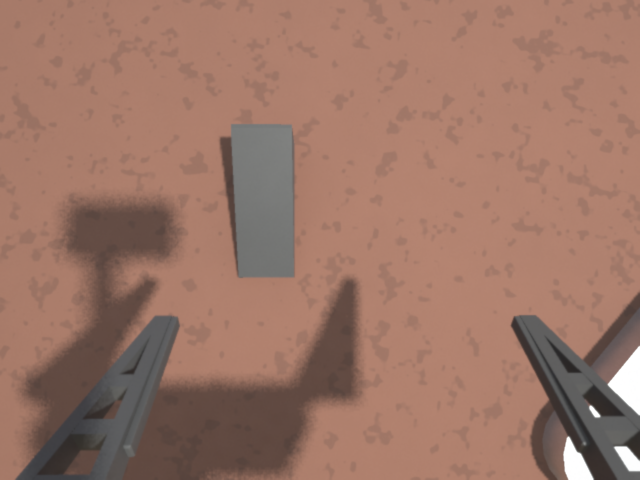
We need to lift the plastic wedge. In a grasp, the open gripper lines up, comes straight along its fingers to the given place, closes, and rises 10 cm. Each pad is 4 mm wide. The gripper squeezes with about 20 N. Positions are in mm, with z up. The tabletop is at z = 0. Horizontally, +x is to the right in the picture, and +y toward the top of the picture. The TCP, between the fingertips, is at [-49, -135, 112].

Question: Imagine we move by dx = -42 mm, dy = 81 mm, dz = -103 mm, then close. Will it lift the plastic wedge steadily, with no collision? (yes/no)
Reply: yes

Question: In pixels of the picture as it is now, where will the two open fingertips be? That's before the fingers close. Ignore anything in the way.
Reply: [164, 151] and [342, 152]

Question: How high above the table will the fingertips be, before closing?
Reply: 9 mm

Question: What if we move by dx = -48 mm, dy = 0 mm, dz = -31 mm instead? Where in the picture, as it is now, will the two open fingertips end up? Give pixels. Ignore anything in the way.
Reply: [72, 312] and [341, 312]

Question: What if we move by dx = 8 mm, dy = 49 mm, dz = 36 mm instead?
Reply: [170, 107] and [609, 111]

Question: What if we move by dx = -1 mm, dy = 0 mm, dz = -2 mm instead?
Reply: [179, 319] and [506, 319]

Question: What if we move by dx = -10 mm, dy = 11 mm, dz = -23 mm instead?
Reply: [170, 283] and [451, 283]
